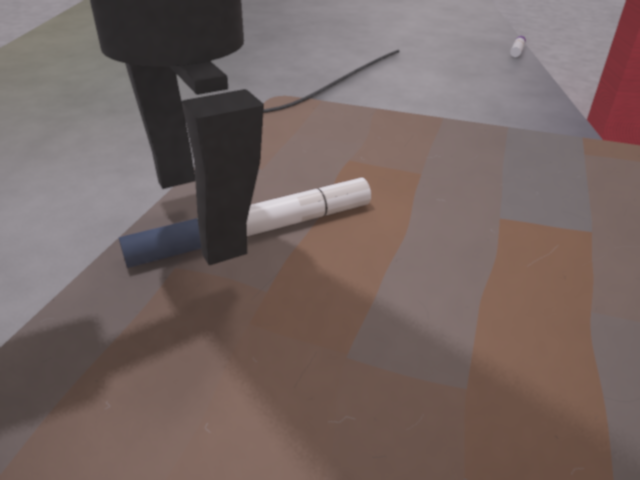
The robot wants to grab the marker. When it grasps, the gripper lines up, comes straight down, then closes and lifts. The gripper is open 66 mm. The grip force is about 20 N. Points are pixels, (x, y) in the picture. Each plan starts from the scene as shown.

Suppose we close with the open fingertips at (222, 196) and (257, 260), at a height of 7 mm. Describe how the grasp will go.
It's held firmly, and lifts cleanly.

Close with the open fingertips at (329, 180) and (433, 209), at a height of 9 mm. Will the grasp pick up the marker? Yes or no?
No

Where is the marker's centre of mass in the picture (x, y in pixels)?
(253, 219)

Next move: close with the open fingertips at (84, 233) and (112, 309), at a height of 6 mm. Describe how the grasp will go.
The fingers miss it, and close on air.

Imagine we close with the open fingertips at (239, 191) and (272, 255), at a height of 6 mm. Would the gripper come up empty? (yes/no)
no

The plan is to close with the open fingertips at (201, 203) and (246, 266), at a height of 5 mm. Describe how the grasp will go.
It's held firmly, and lifts cleanly.

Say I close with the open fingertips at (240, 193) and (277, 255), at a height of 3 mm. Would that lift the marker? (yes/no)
yes

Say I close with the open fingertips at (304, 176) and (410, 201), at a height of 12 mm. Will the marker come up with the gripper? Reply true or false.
false

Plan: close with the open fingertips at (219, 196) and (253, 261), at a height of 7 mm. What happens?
It's held firmly, and lifts cleanly.

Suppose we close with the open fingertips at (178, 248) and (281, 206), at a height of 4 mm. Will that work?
No.

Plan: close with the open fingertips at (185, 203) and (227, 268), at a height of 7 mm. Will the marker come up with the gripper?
Yes
